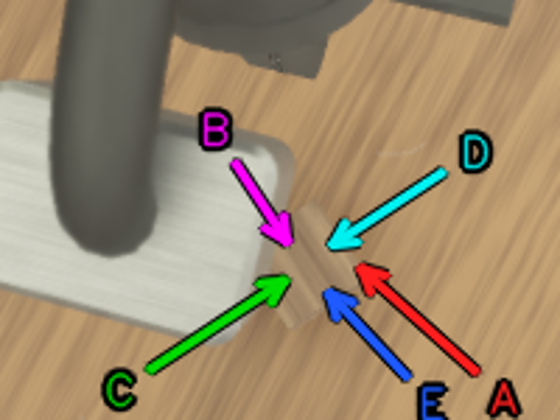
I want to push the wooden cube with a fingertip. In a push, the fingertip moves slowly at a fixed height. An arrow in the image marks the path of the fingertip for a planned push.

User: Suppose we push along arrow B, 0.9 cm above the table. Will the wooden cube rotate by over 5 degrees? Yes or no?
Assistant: No
